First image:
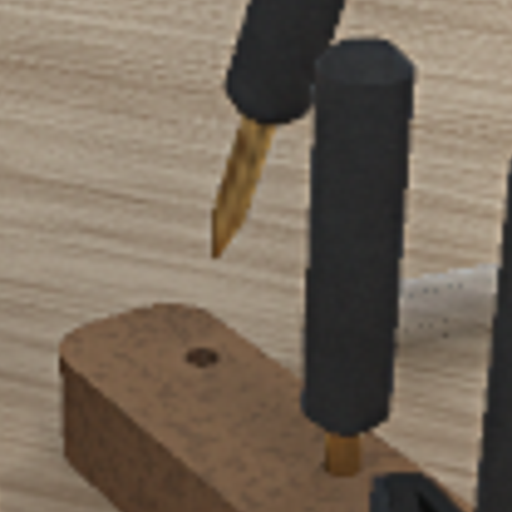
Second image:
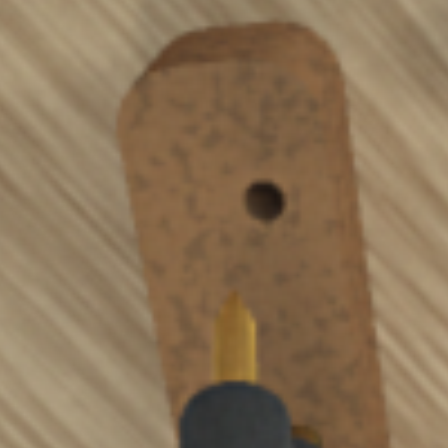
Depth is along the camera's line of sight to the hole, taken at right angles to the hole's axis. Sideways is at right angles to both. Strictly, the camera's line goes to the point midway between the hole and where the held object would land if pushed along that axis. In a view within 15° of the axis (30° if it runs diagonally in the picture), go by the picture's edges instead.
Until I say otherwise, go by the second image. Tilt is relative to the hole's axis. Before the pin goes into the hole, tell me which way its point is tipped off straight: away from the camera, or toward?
Toward

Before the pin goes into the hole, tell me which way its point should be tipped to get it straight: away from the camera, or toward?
Away

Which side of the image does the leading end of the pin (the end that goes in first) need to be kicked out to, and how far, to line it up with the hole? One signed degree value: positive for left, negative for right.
-14.9°

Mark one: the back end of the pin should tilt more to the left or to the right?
left

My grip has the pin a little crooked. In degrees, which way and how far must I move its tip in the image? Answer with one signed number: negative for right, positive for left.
-14.9°

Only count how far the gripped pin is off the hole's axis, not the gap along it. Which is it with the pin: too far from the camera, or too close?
Too far from the camera, 4 mm.
